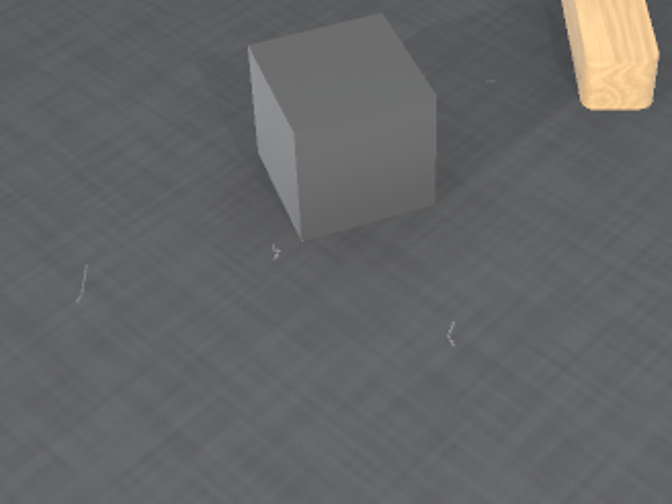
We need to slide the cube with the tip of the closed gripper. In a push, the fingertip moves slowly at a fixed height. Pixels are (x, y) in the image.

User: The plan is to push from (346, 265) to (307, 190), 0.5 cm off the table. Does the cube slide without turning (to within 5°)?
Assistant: No

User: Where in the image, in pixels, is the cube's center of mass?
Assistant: (342, 125)
